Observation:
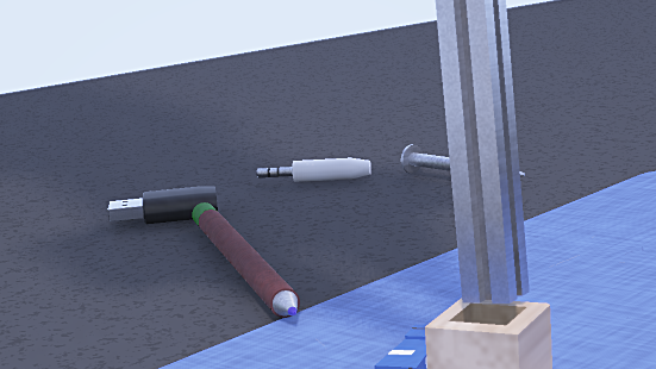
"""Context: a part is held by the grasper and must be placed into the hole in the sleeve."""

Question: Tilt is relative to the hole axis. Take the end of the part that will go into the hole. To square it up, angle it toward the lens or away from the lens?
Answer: Away from the lens
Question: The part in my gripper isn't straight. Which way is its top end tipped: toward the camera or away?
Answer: Away from the camera.
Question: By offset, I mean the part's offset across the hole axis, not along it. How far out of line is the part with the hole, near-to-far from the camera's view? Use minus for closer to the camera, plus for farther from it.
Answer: +4.8 mm
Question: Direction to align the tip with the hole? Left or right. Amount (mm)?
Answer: Left, 1.7 mm
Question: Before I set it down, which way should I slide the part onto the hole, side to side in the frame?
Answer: Left
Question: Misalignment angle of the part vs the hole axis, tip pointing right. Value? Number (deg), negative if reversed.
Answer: 2
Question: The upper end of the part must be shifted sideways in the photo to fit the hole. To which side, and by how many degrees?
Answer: Right, 2°
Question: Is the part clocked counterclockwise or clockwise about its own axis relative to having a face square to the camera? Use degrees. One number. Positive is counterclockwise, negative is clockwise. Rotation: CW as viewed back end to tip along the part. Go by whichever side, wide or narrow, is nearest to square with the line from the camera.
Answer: -24
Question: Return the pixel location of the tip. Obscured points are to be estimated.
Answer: (496, 297)
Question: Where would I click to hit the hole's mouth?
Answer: (488, 313)
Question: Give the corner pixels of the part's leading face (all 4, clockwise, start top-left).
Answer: (462, 302), (483, 291), (529, 291), (509, 303)
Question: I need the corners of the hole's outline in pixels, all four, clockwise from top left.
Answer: (448, 321), (470, 303), (527, 306), (506, 325)
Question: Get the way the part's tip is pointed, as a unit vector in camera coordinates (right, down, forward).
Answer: [0.11, 0.97, 0.20]
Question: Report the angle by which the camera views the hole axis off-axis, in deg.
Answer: 72 degrees
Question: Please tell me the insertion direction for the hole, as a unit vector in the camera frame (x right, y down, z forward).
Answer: [0.09, 0.96, 0.28]
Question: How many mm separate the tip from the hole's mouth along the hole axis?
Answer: 1.8 mm
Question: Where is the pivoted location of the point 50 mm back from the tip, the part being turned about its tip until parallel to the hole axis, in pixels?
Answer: (483, 42)
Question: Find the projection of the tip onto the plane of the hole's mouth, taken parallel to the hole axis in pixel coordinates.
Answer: (496, 306)
